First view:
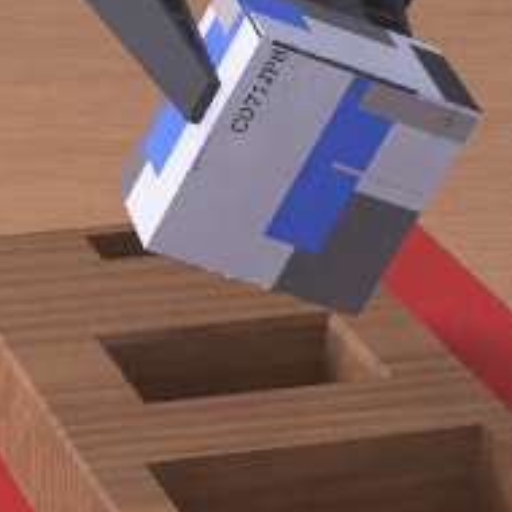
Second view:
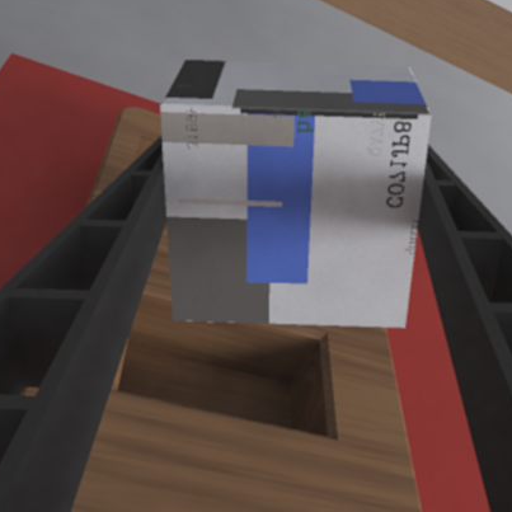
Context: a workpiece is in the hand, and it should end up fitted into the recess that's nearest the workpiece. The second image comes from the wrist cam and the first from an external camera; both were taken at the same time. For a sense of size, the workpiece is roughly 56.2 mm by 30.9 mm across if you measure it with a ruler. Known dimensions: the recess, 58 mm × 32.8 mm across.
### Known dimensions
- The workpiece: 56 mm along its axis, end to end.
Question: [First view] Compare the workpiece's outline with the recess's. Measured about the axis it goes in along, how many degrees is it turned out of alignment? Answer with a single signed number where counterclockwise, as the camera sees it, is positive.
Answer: -5 degrees

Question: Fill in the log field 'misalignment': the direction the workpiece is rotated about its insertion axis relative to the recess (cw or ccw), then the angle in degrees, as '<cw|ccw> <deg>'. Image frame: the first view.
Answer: cw 5

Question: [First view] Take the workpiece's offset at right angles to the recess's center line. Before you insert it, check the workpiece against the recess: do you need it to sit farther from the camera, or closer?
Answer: Farther

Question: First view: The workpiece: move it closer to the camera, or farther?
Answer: Farther

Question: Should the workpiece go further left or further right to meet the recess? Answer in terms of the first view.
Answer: right

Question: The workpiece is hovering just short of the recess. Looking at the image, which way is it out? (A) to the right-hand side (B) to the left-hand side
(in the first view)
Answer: B

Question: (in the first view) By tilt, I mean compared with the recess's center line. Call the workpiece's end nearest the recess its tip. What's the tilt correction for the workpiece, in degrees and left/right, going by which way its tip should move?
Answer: 23° right

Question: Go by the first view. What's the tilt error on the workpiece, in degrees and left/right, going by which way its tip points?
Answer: 23° left
